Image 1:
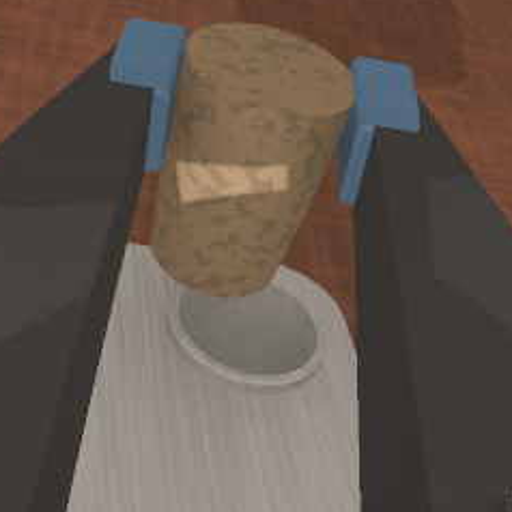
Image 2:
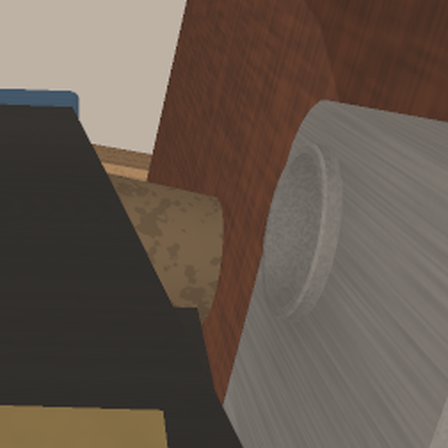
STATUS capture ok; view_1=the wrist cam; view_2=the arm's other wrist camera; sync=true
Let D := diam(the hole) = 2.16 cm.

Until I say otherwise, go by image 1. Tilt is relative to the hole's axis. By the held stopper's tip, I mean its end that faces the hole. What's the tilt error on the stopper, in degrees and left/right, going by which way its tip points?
2° right
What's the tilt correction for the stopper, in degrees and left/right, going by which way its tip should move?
2° left
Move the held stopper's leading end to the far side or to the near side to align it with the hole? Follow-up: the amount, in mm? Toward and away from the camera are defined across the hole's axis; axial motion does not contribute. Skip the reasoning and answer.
near side, 0.5 mm
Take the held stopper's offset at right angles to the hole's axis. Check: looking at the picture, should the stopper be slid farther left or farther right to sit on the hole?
Farther right
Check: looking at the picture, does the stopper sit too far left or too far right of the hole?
Too far left
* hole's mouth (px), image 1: [248, 321]
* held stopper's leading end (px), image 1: [213, 252]
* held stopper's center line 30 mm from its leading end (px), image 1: [270, 74]
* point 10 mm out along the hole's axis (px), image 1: [268, 272]
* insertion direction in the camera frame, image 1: [-0.32, 0.84, 0.44]
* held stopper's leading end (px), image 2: [206, 260]
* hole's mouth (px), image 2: [289, 230]
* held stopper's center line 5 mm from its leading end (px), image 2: [171, 256]
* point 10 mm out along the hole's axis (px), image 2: [219, 218]
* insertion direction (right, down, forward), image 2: [0.98, 0.17, 0.06]
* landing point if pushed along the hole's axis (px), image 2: [270, 271]
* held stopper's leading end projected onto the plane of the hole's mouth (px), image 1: [197, 299]
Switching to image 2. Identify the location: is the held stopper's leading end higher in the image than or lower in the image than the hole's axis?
lower
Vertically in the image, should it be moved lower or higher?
Higher
